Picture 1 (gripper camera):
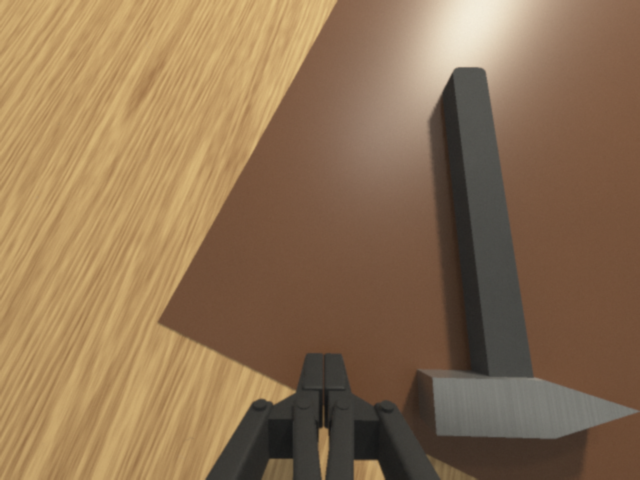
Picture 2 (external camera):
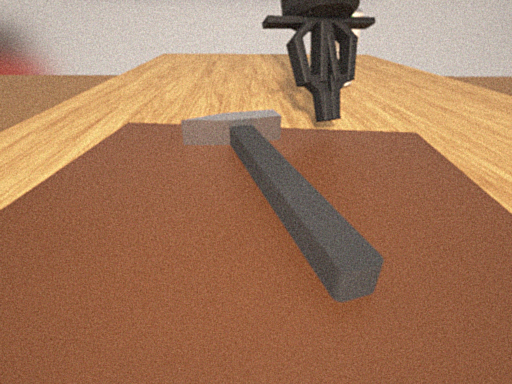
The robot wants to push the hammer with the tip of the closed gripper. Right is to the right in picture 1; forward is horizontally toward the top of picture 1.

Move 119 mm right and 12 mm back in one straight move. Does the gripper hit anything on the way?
Yes.
